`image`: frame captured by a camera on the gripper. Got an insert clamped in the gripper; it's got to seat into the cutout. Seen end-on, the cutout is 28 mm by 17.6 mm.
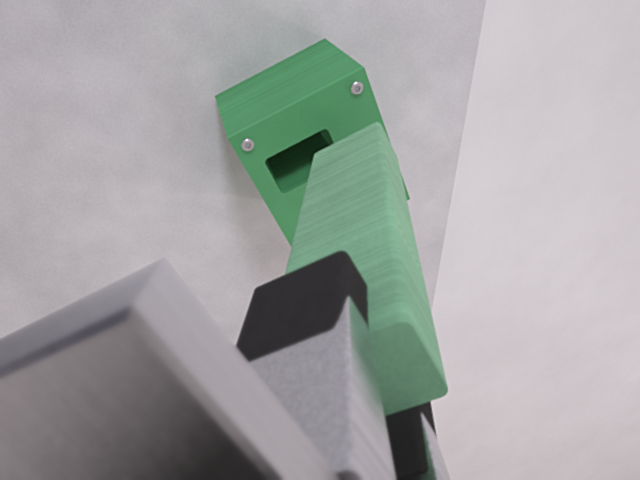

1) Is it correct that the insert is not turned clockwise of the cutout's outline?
Yes

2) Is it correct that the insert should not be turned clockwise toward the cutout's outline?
No

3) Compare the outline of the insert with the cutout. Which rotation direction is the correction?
Clockwise

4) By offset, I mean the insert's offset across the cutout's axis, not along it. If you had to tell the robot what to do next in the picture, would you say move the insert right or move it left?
I'd say move it left.

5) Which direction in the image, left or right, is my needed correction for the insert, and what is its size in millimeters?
Left, 15.7 mm

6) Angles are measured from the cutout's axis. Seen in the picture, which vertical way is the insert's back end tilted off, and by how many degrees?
Up, 5.3°

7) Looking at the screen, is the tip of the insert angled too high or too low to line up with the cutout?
Too low

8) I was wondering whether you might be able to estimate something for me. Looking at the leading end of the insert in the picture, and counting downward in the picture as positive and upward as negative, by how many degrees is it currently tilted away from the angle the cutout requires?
+5.3°

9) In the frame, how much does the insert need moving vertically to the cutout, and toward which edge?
7.2 mm, toward the bottom edge

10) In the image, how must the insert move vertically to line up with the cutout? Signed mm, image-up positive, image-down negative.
-7.2 mm

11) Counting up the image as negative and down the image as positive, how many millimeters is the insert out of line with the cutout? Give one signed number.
-7.2 mm

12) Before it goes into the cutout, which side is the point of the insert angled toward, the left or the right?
It's angled toward the right.

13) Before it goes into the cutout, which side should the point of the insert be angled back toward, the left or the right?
It should be angled back toward the left.

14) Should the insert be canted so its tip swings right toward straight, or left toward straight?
Left
